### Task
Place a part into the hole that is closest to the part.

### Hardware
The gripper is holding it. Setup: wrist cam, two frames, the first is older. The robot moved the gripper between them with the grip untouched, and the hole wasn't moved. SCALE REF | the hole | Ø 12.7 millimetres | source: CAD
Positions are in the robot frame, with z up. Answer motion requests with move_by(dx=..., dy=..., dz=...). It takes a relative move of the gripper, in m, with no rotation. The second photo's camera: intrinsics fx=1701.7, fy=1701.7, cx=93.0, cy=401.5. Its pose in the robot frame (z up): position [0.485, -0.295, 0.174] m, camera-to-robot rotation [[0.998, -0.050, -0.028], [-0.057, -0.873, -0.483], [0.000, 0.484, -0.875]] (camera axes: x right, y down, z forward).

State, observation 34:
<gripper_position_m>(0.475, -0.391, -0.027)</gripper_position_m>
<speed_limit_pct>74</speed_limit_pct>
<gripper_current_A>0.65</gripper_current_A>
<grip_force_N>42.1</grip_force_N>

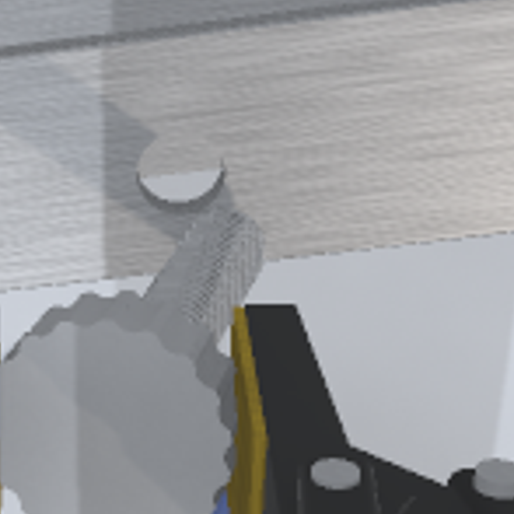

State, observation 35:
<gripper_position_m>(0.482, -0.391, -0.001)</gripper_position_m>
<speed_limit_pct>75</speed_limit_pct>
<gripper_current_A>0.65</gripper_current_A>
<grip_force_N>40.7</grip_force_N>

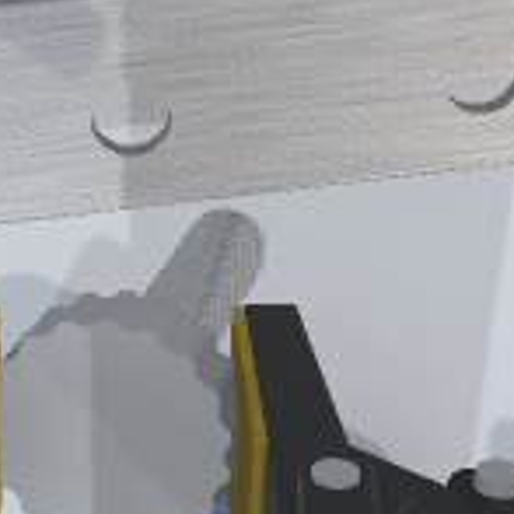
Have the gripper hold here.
move_by(dx=0.000, dy=0.000, dz=0.000)
